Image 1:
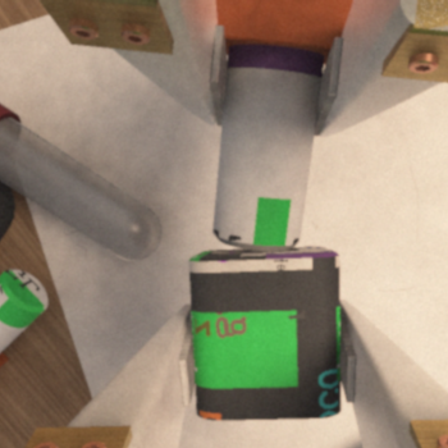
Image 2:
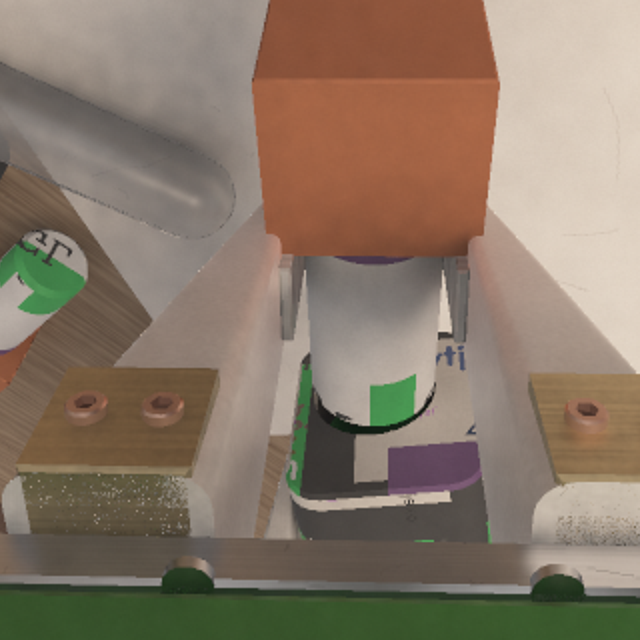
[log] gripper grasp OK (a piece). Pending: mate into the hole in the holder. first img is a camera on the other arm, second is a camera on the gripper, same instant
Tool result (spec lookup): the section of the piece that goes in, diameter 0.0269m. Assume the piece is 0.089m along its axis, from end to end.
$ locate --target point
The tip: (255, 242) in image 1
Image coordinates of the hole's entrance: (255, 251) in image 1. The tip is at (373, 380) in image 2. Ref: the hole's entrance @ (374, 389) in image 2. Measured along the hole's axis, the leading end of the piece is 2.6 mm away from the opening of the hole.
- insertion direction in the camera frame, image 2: [0.15, 0.86, 0.48]
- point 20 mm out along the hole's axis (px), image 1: (253, 184)
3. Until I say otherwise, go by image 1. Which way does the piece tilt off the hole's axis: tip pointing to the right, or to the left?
left
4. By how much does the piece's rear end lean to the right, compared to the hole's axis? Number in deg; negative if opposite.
8
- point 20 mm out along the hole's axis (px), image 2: (361, 318)
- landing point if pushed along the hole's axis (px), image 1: (255, 251)
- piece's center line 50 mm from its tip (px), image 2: (374, 207)
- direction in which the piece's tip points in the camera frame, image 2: [0.01, 0.78, 0.62]
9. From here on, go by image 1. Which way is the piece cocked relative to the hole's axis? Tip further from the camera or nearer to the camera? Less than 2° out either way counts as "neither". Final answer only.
further
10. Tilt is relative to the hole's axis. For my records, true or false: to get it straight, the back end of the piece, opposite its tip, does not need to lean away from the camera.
False
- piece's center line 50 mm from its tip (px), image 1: (275, 67)
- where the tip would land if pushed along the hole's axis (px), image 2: (374, 389)
